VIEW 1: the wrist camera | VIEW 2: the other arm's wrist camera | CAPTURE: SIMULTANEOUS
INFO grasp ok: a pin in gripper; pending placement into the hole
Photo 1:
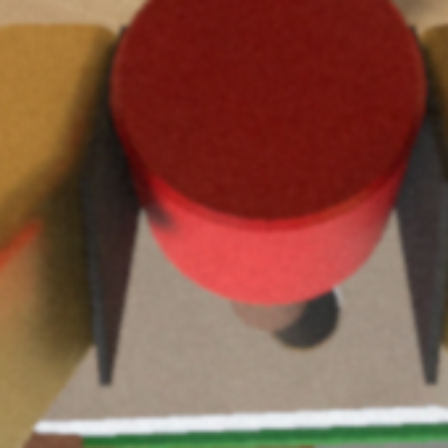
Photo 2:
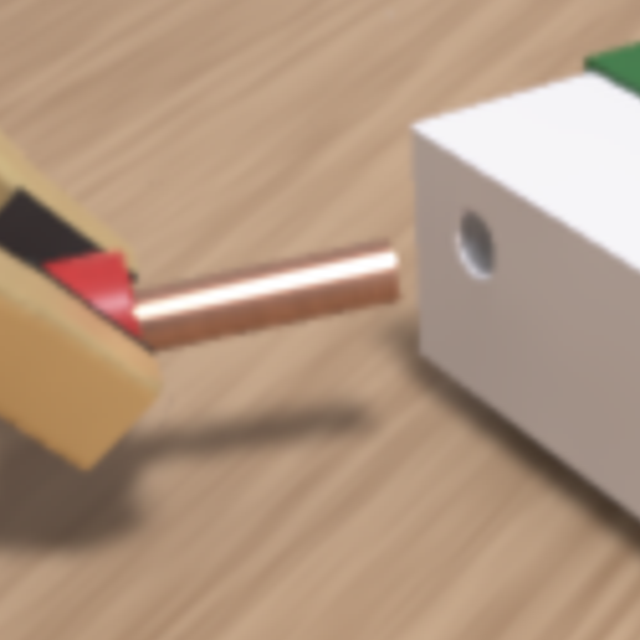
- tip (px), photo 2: (393, 269)
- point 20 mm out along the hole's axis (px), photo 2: (333, 289)
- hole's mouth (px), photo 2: (474, 243)
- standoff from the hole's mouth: 11 mm
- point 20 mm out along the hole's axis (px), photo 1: (228, 281)

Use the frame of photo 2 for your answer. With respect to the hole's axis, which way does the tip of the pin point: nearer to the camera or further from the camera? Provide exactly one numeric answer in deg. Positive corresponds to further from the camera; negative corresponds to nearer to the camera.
-21
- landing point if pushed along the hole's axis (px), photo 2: (472, 244)
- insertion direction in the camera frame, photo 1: [0.35, 0.26, 0.90]
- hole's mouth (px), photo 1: (302, 310)
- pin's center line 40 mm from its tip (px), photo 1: (268, 134)
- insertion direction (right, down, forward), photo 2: [0.86, -0.31, 0.41]
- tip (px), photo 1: (268, 291)
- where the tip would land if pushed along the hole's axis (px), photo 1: (307, 306)

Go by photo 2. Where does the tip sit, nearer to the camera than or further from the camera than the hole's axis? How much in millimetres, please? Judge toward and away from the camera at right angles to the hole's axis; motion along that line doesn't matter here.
further, 1 mm
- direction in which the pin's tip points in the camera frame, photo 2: [0.98, -0.21, 0.07]

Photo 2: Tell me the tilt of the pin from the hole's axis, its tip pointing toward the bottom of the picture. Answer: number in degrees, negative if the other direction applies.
+6
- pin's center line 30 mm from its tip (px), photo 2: (147, 321)

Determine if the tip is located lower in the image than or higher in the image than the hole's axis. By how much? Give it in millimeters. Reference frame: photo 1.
higher, 1 mm
